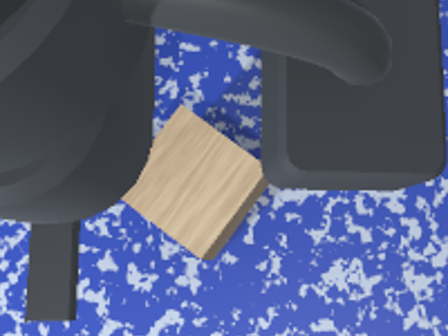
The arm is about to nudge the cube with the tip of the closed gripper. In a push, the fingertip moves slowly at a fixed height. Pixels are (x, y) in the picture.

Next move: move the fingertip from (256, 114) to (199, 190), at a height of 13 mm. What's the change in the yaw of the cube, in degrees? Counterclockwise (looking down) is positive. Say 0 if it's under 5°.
0

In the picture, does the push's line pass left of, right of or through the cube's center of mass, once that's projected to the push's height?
Through it

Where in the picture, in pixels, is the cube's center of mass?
(197, 185)

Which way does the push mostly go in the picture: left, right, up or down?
down
